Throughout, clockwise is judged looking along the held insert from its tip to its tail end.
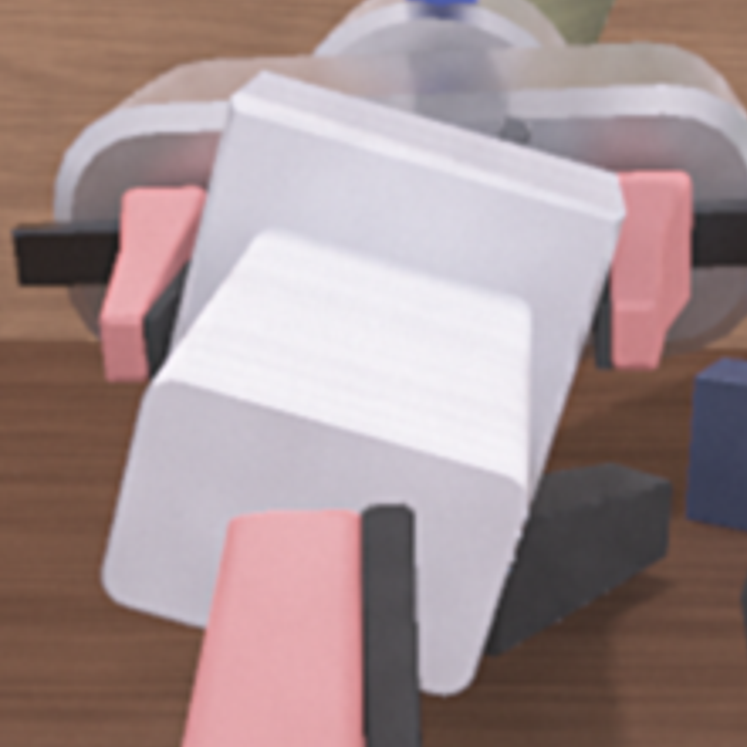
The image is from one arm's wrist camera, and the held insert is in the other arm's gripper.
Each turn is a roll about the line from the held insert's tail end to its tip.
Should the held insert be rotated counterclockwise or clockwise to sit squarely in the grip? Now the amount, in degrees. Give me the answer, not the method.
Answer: 18 degrees counterclockwise
